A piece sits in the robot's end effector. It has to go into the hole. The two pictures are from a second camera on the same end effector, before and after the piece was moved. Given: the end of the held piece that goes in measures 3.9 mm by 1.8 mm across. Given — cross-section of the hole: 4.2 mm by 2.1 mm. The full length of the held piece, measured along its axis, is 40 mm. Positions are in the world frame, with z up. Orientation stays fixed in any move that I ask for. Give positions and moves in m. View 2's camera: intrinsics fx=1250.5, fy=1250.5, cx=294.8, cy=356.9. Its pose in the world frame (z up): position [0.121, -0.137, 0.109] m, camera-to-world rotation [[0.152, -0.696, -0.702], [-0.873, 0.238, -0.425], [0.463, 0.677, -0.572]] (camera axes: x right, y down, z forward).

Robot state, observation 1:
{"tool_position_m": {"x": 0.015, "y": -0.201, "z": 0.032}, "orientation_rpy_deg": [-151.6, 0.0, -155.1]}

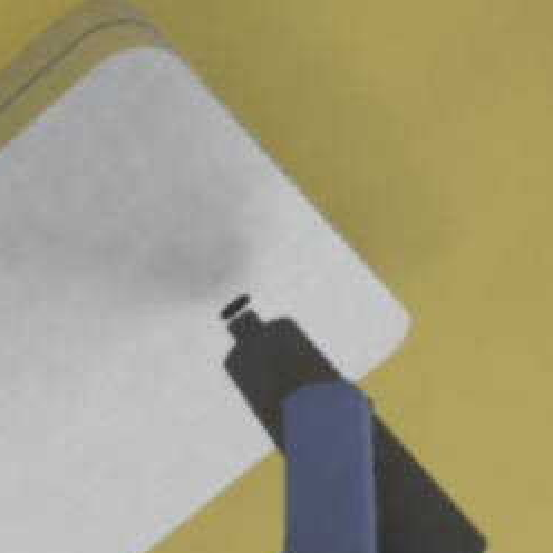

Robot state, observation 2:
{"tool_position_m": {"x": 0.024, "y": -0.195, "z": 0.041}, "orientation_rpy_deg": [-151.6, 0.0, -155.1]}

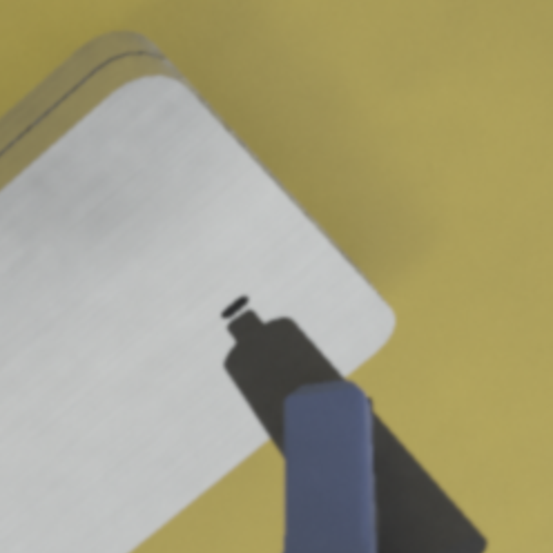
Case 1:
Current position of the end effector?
{"x": 0.024, "y": -0.195, "z": 0.041}

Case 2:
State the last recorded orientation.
[-151.6, 0.0, -155.1]
